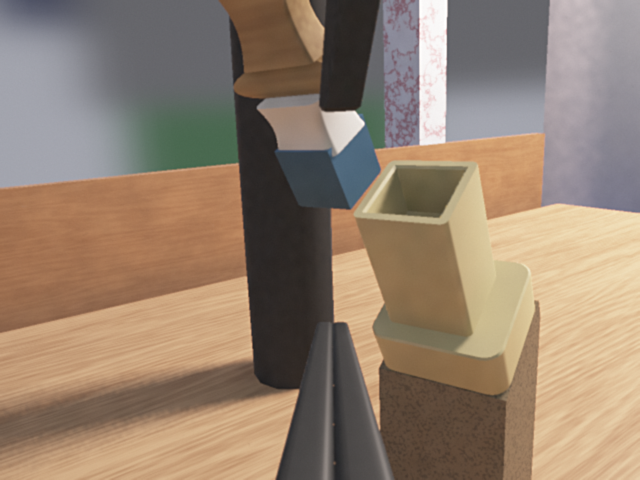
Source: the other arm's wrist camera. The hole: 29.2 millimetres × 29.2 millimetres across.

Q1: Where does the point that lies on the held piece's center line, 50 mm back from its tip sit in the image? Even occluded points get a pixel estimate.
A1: [295, 75]

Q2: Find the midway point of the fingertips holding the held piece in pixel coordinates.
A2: [301, 96]

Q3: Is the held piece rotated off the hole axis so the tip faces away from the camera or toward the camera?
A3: toward

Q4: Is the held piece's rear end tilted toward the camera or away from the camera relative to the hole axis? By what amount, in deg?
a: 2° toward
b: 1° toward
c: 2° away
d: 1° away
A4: c

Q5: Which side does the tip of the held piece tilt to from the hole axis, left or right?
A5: right

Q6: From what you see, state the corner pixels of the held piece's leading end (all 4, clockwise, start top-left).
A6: [332, 171], [380, 173], [350, 210], [301, 206]

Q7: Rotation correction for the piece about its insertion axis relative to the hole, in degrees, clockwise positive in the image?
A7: -3

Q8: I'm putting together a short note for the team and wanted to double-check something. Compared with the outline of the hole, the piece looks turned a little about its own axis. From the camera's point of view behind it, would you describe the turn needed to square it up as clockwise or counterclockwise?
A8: Counterclockwise

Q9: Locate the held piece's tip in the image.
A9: [340, 189]

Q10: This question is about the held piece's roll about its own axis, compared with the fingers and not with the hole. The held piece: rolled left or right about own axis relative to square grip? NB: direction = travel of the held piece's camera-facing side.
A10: right

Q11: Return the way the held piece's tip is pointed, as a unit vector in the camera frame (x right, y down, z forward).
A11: [0.34, 0.76, 0.56]

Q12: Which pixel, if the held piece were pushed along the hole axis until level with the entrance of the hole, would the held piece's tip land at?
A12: [341, 191]

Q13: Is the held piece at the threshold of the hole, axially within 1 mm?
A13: yes

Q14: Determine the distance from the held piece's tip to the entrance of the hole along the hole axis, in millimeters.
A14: 1 mm

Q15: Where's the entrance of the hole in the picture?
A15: [415, 189]

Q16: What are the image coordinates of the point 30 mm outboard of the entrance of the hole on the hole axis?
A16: [397, 119]

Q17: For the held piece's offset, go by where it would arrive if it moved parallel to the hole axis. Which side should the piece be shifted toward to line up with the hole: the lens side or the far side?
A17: the lens side

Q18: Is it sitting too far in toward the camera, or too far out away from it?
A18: Too far out away from it
